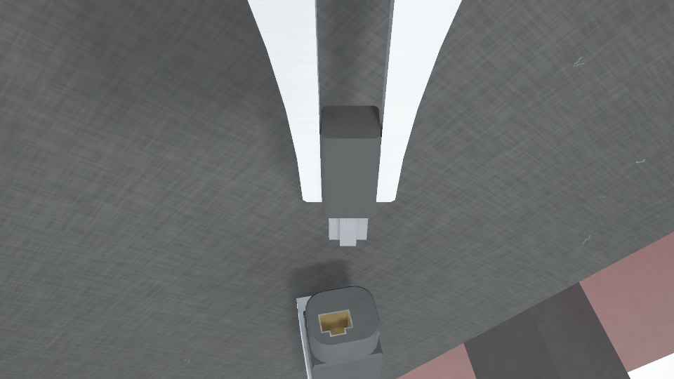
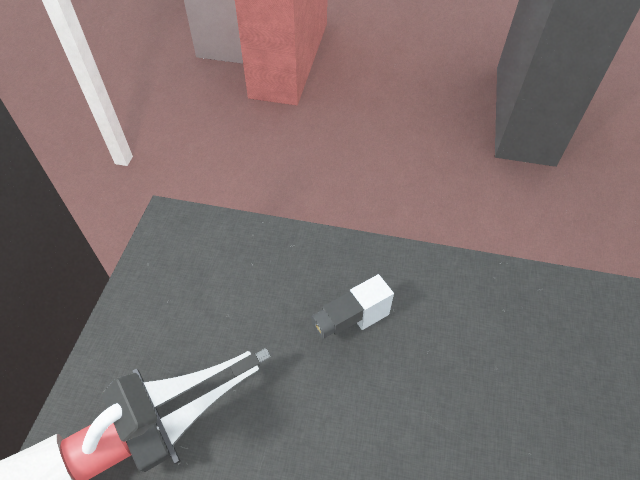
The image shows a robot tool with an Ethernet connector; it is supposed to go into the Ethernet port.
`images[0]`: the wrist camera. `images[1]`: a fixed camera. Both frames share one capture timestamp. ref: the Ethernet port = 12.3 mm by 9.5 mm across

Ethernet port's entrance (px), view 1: x=335, y=321
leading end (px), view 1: x=347, y=231
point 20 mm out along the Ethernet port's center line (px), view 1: x=335, y=298
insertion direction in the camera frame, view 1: [0.00, 0.63, 0.78]
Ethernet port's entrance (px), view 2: x=318, y=328
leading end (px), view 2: x=268, y=352
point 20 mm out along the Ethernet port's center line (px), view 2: x=304, y=336
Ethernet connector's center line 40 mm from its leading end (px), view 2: x=238, y=369
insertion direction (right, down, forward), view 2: [0.85, -0.42, 0.31]
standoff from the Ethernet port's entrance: 69 mm
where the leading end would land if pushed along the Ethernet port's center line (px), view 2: x=317, y=325
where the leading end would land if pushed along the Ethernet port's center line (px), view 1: x=345, y=326
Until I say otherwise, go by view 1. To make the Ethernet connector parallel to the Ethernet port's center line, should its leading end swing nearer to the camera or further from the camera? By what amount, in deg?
0°
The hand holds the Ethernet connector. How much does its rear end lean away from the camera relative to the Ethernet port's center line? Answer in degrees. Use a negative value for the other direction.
0
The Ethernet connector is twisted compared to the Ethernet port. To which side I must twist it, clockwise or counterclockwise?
Counterclockwise
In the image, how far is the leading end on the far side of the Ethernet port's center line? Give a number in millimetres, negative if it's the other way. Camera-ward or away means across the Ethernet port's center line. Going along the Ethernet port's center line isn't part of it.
-2
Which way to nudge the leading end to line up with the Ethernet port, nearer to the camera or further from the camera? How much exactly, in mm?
further, 2 mm
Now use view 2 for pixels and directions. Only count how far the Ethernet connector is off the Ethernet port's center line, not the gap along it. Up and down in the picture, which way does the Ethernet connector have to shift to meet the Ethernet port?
Down
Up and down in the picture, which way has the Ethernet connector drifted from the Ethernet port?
Up
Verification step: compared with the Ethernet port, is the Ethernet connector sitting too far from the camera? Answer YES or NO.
NO
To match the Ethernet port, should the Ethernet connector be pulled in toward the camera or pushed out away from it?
Pushed out
